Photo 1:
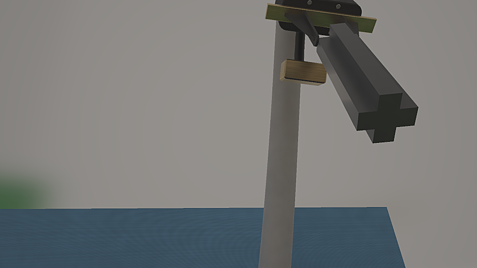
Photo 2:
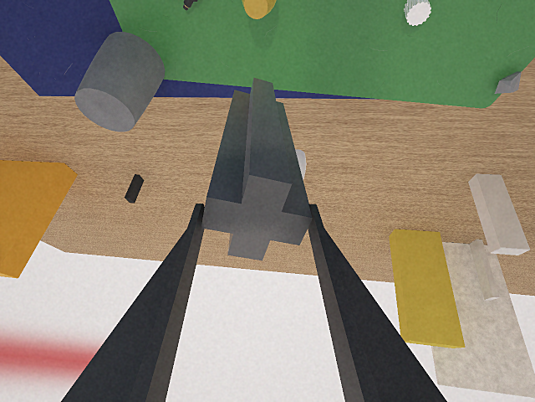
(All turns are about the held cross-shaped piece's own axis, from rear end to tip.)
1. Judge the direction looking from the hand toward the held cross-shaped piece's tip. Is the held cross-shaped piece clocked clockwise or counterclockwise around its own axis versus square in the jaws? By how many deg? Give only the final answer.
clockwise, 14°
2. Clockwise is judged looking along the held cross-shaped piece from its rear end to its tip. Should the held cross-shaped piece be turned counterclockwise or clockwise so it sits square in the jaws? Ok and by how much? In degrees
counterclockwise, 14°
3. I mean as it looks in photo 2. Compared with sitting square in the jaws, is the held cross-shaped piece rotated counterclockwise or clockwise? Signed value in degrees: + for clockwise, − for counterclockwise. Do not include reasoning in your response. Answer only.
14
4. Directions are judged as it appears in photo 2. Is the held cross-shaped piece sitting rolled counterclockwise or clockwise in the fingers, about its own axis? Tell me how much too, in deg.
clockwise, 14°
